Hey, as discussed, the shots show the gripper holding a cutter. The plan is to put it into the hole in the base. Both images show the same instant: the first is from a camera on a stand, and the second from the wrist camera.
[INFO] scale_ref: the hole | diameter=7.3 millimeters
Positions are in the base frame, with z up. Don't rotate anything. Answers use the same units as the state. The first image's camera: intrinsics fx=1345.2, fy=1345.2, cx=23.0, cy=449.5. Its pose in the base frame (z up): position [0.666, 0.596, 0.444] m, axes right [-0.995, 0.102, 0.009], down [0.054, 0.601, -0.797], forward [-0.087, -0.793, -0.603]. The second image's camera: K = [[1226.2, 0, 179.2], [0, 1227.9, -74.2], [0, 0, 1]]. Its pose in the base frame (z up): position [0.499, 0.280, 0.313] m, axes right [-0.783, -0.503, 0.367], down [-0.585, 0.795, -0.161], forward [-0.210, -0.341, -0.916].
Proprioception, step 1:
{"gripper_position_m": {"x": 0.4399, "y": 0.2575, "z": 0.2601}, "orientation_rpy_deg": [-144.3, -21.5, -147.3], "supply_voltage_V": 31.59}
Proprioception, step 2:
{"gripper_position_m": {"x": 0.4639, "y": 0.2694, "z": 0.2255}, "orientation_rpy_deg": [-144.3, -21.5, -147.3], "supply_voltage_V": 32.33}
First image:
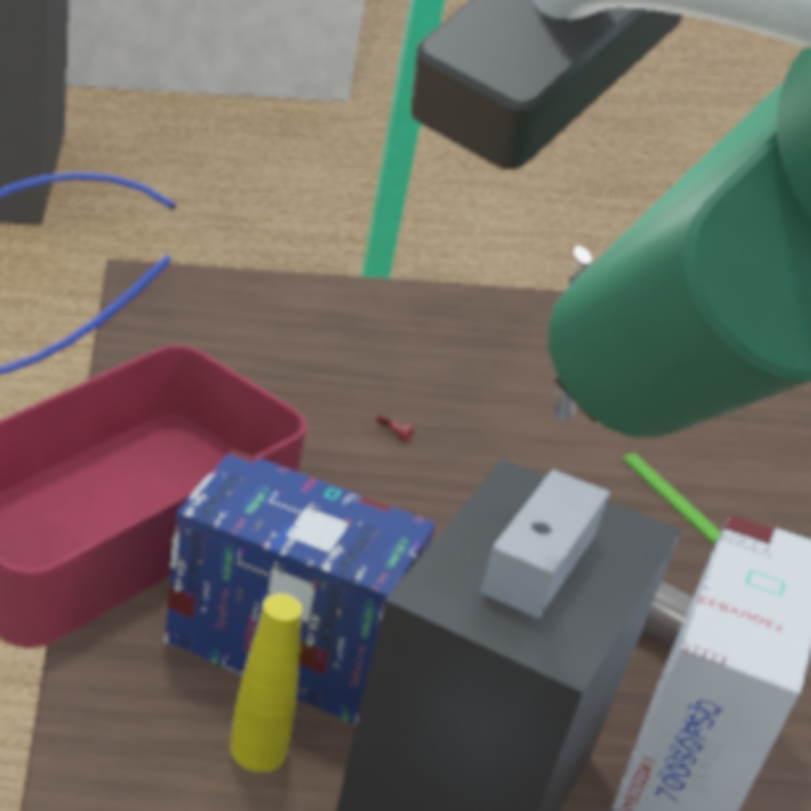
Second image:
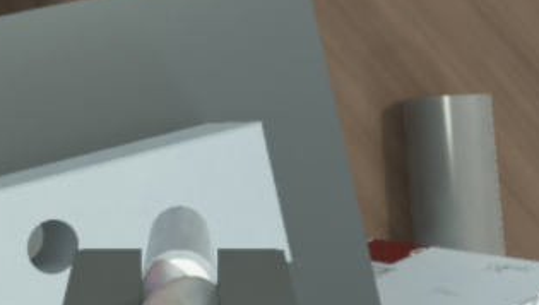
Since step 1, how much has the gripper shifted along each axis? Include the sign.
{"x": 0.0240, "y": 0.0119, "z": -0.0346}

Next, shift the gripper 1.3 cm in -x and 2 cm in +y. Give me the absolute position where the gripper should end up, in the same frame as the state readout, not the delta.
{"x": 0.4509, "y": 0.2894, "z": 0.2255}

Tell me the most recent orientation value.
[-144.3, -21.5, -147.3]
